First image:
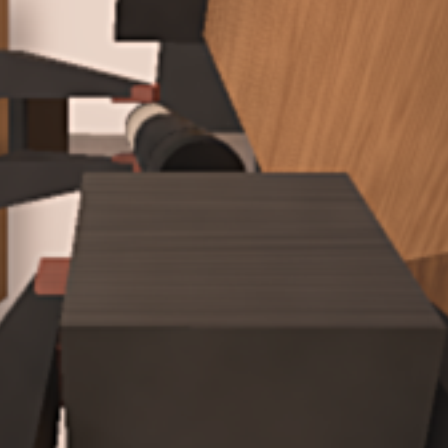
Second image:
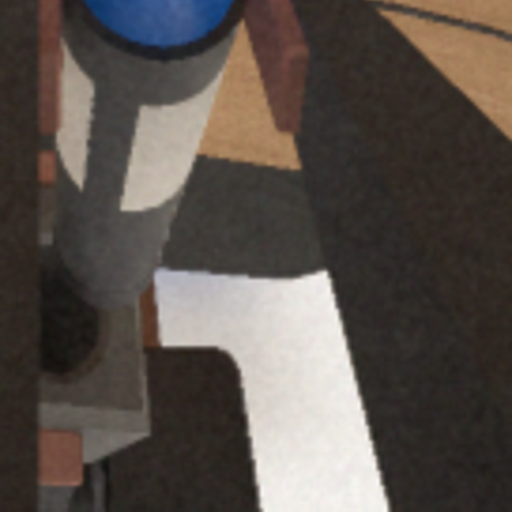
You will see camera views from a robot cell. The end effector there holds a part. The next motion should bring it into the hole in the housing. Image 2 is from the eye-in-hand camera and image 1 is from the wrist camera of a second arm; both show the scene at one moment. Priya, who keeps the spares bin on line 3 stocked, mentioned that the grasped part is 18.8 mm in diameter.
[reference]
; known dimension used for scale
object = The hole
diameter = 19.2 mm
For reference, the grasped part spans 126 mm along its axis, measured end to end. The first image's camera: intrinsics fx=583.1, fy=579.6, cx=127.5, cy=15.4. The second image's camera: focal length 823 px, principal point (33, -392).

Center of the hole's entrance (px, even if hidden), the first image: (194, 269)
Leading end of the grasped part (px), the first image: (201, 185)
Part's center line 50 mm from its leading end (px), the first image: (168, 148)
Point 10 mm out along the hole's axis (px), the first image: (188, 227)
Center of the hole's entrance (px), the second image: (57, 303)
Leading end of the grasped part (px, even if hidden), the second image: (105, 242)
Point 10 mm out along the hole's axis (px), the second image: (78, 287)
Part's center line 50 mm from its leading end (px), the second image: (122, 142)
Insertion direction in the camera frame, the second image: [-0.36, 0.76, 0.54]
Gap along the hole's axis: 22 mm
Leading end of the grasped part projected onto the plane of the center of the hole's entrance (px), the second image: (58, 281)
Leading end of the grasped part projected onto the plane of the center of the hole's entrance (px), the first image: (216, 267)
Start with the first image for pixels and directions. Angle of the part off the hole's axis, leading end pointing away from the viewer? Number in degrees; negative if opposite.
-21
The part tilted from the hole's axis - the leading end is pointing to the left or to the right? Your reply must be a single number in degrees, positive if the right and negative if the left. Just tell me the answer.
+7
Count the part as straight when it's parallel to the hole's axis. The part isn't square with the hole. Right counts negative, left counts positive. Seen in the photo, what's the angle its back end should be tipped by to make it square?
-7°
